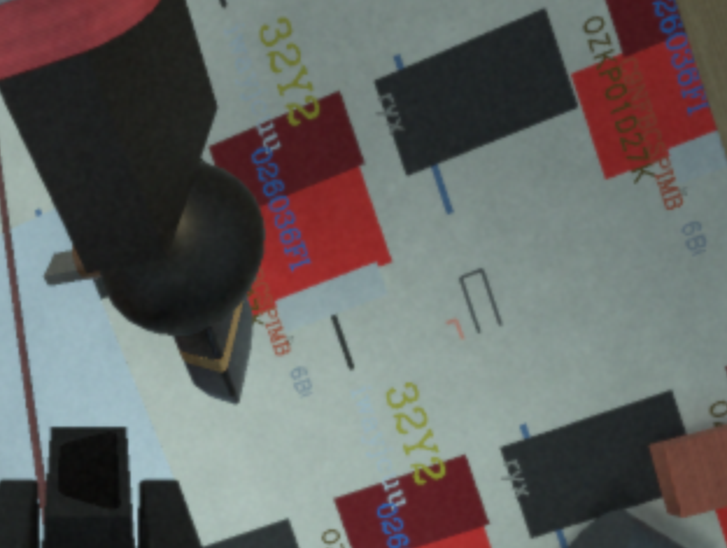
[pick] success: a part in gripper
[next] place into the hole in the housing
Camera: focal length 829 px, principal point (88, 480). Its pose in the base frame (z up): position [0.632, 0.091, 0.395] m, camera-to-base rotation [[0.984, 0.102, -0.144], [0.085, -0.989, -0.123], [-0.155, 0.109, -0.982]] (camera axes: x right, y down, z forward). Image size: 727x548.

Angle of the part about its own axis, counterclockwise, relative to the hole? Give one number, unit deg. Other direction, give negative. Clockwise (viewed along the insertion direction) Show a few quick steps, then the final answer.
Across its leading end, its midline runs from (211, 376) to (245, 373)
Matched to the hole, that would run from (211, 380) to (245, 369)
So it's rolled about 19° clockwise
Answer: -19
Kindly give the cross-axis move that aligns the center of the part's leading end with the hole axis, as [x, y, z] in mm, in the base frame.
[-18.7, -11.1, 20.2]
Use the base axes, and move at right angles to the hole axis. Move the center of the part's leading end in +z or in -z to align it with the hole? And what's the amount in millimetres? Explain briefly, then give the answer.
Move right ≈ -20.3 mm, along [1.00, 0.04, -0.06]
Move away from the camera ≈ -21.6 mm, along [-0.07, 0.48, -0.87]
z: -20.3 × -0.06 + -21.6 × -0.87 = 20.0 mm
Answer: +z, 20.0 mm
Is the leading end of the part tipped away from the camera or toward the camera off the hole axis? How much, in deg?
away, 13°
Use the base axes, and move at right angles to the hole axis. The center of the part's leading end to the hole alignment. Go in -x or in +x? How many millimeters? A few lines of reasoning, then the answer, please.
Move right ≈ -20.3 mm, along [1.00, 0.04, -0.06]
Move away from the camera ≈ -21.6 mm, along [-0.07, 0.48, -0.87]
x: -20.3 × 1.0 + -21.6 × -0.07 = -18.8 mm
Answer: -x, 18.8 mm
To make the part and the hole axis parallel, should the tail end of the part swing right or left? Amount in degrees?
right, 21°
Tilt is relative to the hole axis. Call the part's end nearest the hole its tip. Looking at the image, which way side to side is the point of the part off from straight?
Right
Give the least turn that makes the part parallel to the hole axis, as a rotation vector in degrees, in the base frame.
[-14, 10, -18]
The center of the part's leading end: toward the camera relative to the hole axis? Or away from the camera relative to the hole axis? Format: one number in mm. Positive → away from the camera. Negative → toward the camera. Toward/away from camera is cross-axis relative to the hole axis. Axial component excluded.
+21.6
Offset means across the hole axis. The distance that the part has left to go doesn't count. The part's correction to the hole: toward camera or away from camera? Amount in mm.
Toward camera, 21.6 mm.
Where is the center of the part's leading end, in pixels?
(228, 375)
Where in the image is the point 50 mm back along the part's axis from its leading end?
(115, 74)
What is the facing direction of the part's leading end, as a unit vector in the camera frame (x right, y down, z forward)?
[0.39, 0.63, 0.67]
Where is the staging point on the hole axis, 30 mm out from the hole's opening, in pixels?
(88, 268)
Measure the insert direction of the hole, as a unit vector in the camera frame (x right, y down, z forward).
[0.00, 0.81, 0.58]
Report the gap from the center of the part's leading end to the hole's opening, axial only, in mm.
4.7 mm
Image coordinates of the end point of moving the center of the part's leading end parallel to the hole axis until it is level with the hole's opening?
(225, 400)
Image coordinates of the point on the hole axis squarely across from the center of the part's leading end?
(88, 440)
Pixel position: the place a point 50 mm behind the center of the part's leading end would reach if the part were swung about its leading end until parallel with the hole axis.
(267, 20)
